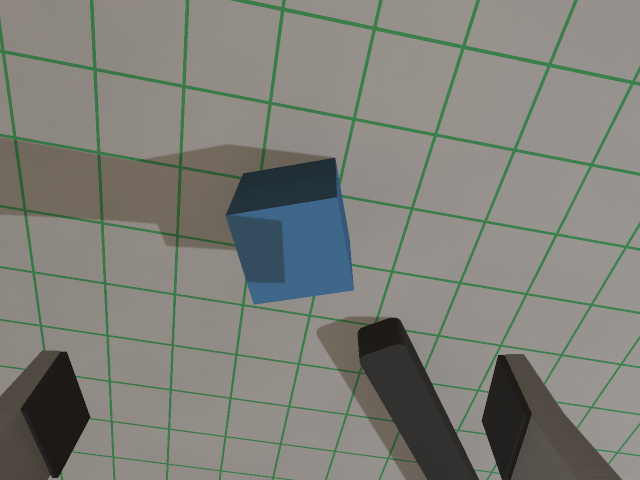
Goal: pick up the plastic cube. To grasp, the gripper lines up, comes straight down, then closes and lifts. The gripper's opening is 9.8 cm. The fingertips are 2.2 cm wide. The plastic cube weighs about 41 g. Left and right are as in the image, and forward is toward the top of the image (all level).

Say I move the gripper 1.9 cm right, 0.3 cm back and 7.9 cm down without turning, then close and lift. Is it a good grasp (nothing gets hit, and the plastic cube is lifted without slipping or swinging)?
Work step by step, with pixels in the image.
Open fingertips: [222, 237] and [474, 238]
Their height above the table: 0.9 cm
Way in: clear.
The fingers overlap it by 2.7 cm from their tips.
Width at the pads: 3.7 cm
Once gripped, the pads press on it head-on.
Weight: about 41 g
Center of mass: [295, 228], 1.0 cm horizontally from the middle of where it's gripped
The pads can hold that.
Answer: Yes.
